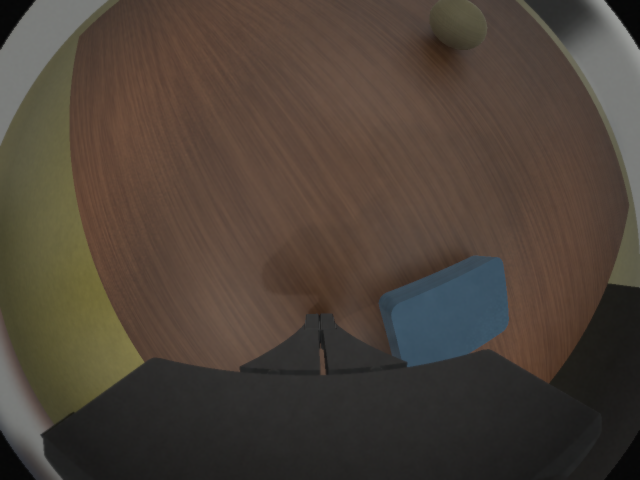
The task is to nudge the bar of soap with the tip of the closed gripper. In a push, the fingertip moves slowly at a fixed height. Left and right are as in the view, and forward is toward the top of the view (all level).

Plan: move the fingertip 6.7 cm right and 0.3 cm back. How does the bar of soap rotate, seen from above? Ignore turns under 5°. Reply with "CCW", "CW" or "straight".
straight

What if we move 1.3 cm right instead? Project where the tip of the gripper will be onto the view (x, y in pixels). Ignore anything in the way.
(339, 322)

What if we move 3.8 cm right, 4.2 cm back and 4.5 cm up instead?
(388, 410)
